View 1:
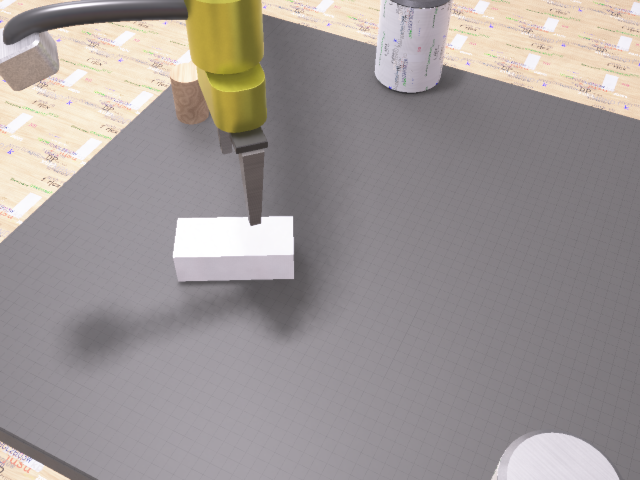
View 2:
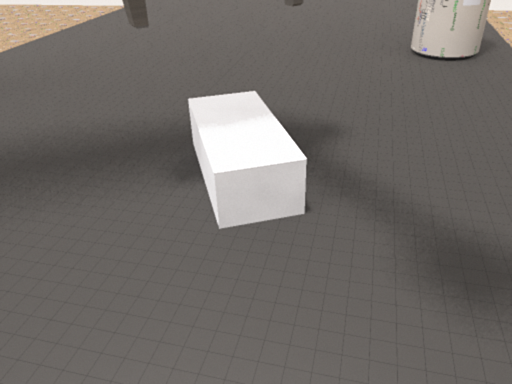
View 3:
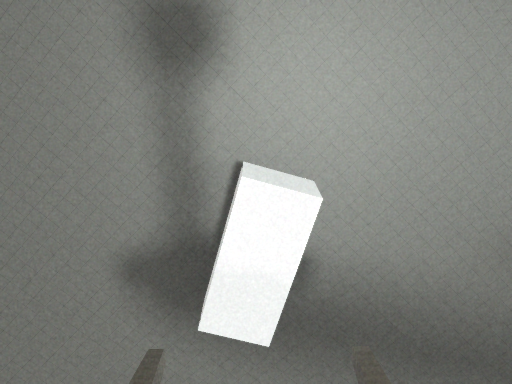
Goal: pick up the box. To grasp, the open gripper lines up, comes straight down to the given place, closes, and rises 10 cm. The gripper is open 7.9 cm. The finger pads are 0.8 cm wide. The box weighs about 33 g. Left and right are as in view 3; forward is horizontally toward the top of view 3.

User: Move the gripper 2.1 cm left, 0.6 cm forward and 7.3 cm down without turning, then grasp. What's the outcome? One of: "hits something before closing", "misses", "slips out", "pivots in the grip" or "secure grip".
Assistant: hits something before closing

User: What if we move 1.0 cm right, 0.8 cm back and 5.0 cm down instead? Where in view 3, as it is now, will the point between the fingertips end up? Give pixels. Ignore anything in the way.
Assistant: (276, 299)

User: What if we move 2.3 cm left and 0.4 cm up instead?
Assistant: (202, 360)

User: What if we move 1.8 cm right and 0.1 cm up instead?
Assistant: (301, 356)

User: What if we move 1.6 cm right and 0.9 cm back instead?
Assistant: (294, 370)
